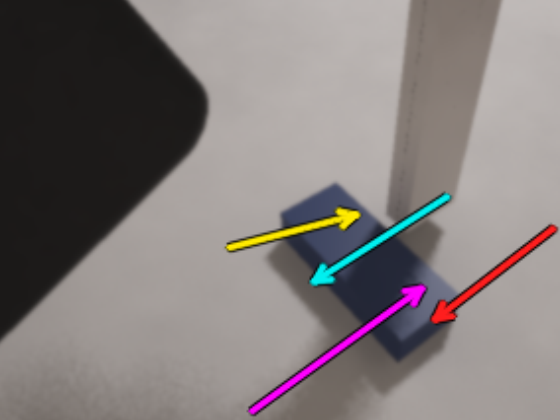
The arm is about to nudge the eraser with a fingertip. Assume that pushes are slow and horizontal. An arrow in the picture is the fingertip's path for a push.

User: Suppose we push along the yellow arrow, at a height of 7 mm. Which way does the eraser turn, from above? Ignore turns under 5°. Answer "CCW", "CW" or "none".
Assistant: CW
